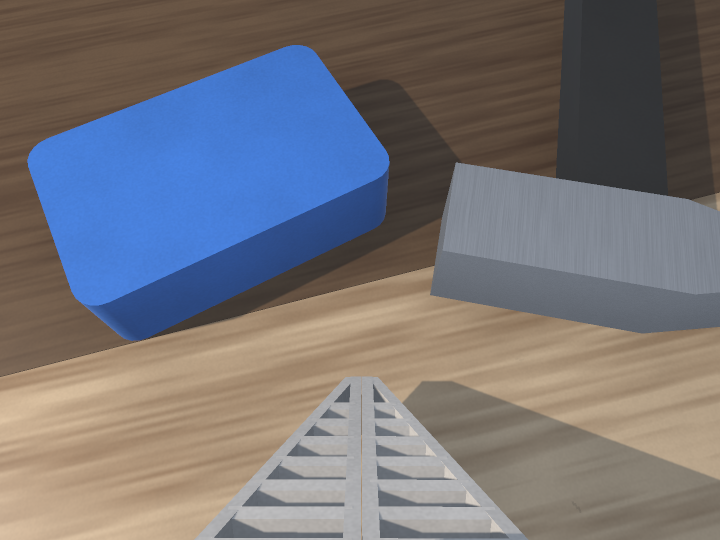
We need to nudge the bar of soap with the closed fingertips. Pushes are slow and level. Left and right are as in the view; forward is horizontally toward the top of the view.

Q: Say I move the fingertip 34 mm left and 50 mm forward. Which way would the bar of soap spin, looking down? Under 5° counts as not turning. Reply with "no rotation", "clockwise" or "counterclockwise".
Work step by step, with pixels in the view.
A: The push goes from (361, 403) to (243, 226).
In the view, it goes mostly up.
The center of mass is at (219, 185).
The push's line passes through the center of mass.
Pushing up, through the center of mass, slides it with almost no turn.
Answer: no rotation
